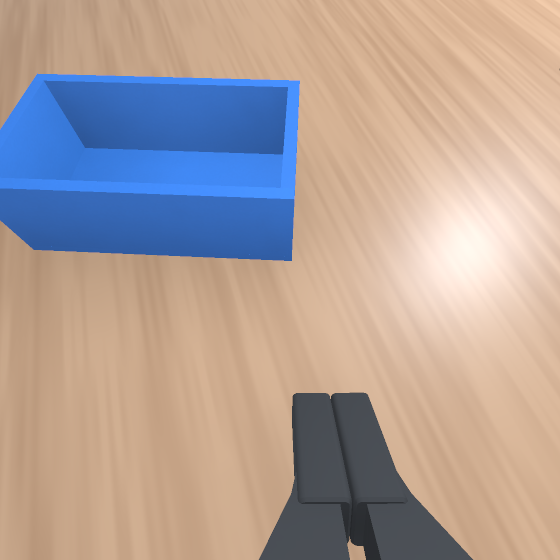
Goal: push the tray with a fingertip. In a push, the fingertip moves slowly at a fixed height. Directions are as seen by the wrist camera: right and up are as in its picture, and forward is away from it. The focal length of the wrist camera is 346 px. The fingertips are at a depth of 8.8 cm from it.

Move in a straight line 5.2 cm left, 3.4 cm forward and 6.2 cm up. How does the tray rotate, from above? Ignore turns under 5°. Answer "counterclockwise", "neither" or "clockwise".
neither
